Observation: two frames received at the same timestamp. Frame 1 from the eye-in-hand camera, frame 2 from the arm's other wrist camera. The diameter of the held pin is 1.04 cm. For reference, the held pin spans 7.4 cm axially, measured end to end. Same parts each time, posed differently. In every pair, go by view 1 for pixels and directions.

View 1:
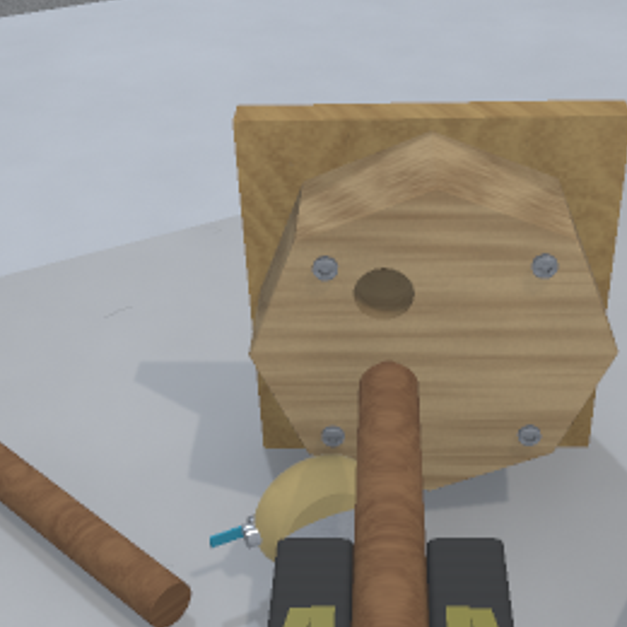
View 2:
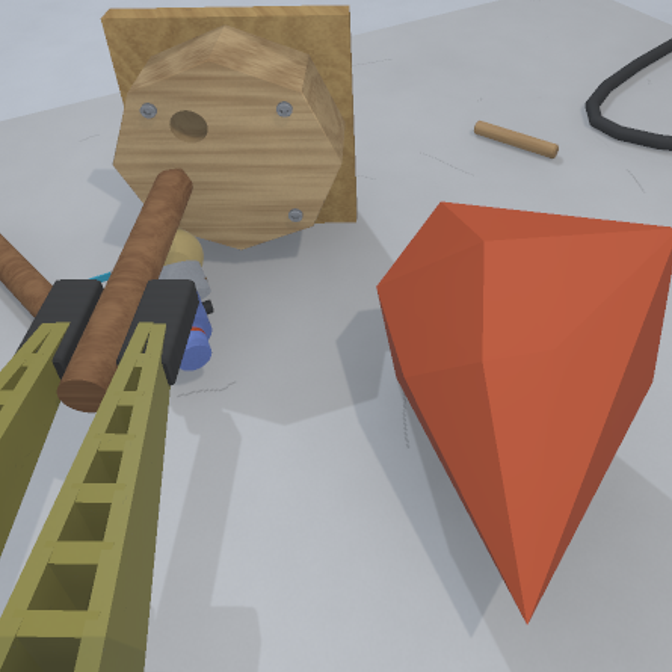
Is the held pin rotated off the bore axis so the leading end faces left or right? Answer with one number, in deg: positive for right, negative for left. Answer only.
0
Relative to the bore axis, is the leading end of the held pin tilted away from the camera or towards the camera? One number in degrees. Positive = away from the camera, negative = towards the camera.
0
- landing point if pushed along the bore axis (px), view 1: (388, 313)

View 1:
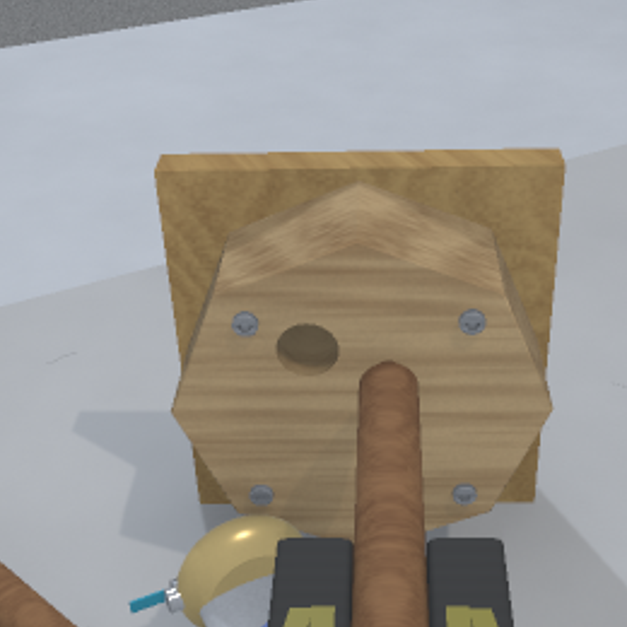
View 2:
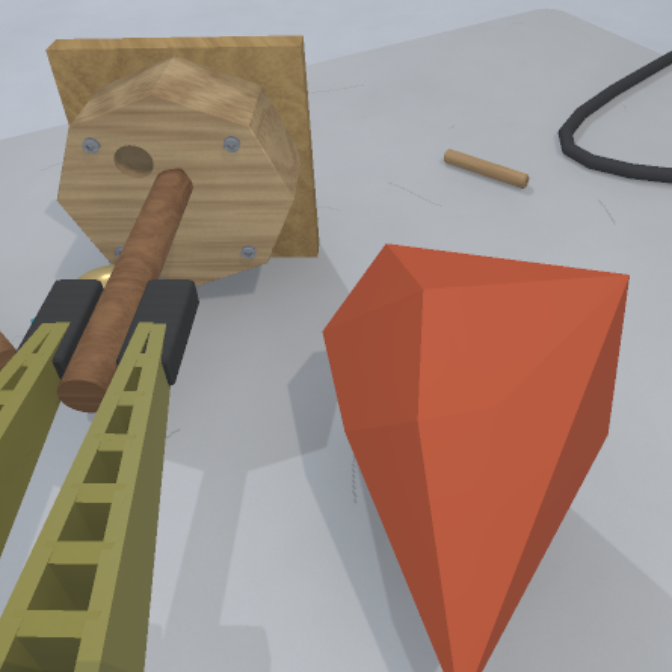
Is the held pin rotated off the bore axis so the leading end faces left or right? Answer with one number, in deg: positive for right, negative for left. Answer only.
0
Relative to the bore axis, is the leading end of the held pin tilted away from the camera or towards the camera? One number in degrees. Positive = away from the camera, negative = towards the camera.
-1
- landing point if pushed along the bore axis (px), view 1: (388, 350)

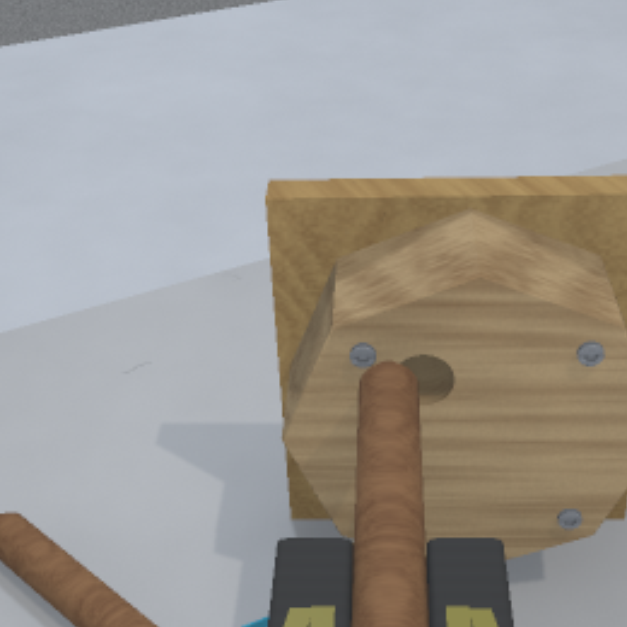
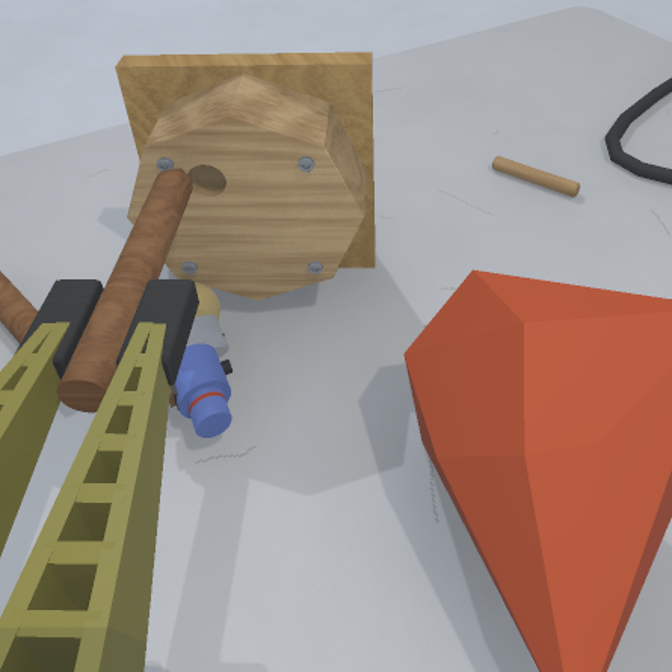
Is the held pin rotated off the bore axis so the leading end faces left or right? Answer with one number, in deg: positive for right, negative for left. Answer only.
0
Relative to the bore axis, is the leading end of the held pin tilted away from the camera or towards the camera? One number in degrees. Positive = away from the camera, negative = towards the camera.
0
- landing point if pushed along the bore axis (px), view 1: (388, 357)

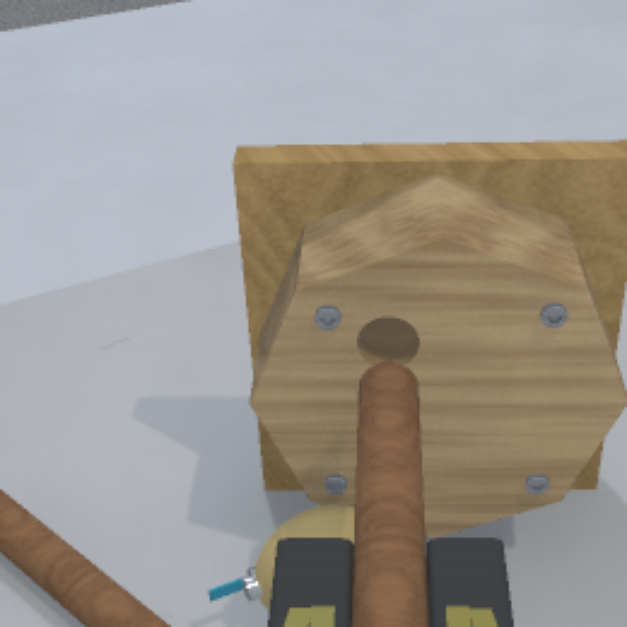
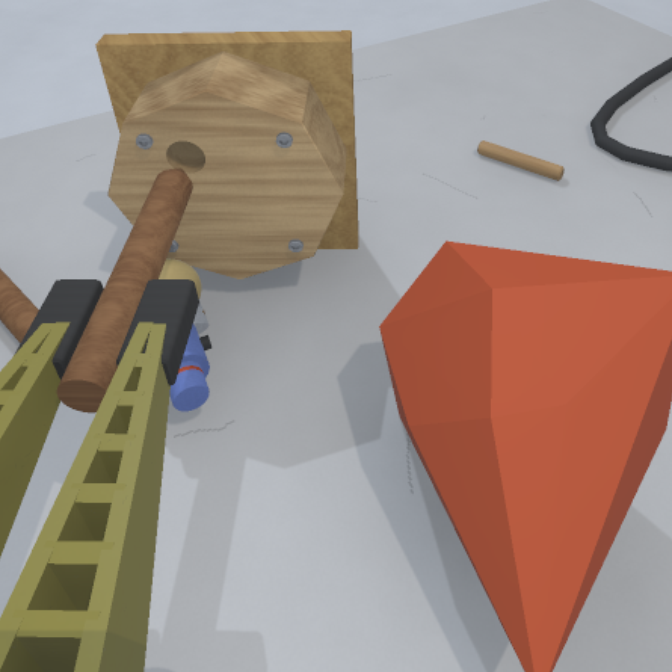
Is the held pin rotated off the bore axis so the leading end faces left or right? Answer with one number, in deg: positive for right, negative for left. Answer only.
0
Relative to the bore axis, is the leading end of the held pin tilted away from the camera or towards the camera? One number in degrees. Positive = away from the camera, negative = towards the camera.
0
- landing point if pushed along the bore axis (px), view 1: (388, 343)
